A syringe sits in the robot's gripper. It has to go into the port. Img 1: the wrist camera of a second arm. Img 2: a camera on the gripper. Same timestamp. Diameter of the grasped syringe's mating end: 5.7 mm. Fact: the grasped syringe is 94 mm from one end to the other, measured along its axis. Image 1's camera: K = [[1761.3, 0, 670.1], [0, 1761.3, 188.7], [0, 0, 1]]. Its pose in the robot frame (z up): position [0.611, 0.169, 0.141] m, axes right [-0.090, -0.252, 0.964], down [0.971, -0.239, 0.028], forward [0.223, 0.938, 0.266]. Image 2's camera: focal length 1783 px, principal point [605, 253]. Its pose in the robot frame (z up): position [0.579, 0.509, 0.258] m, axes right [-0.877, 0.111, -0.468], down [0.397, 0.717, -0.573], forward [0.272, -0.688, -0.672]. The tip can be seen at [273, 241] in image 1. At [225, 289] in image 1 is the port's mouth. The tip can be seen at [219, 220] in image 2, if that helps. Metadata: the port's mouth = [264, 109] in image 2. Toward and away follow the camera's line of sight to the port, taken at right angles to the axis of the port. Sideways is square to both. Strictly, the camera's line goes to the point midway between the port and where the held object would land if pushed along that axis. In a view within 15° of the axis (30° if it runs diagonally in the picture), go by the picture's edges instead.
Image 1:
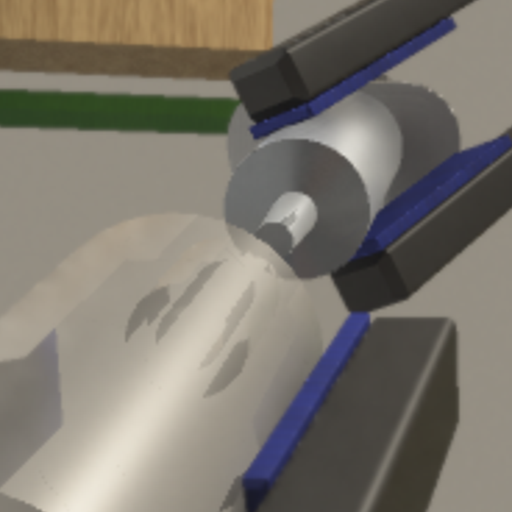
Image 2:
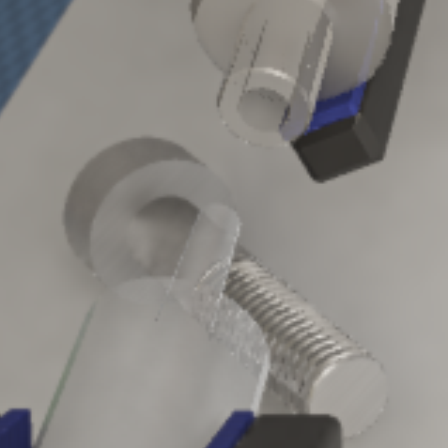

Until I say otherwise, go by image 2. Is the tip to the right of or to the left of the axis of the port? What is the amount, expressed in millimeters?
Left, 1.2 mm
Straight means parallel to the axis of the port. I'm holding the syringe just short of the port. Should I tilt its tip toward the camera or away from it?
Away from the camera.
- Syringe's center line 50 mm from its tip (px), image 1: [324, 173]
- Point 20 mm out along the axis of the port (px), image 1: [257, 244]
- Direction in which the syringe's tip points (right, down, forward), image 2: [0.03, -0.62, 0.78]
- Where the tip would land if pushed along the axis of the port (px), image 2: [255, 103]
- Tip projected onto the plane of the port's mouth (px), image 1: [236, 294]
